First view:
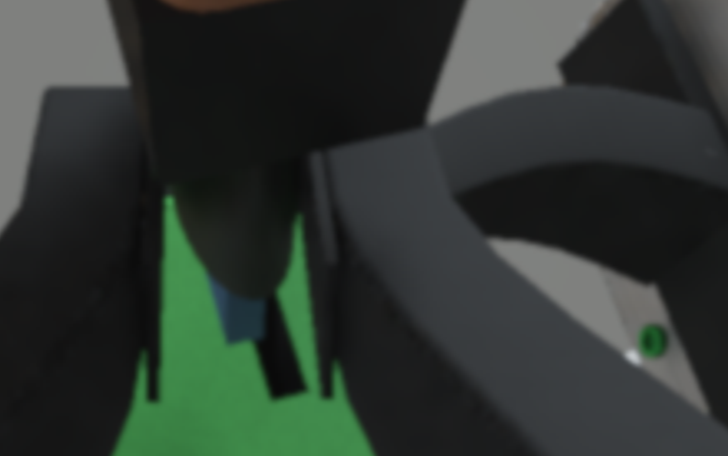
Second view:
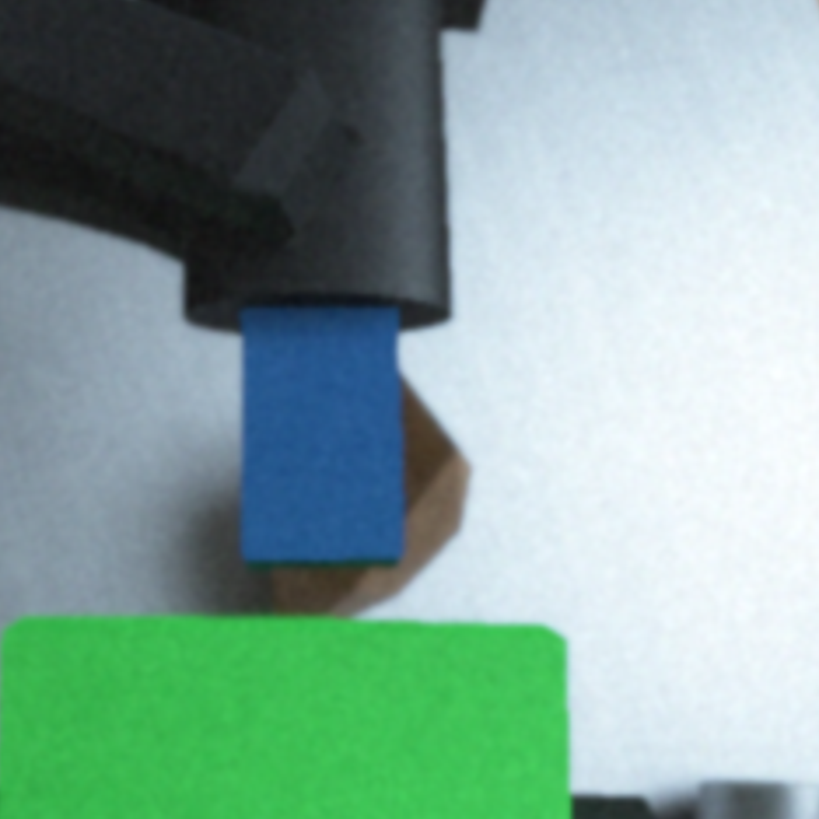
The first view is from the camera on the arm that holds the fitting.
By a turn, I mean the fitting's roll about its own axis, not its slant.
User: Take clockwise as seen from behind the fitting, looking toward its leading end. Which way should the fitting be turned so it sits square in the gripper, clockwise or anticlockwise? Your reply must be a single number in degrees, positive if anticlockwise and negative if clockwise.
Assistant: -14
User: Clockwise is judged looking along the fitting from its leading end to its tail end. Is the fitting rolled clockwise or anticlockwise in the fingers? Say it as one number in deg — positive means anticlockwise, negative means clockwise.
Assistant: -14
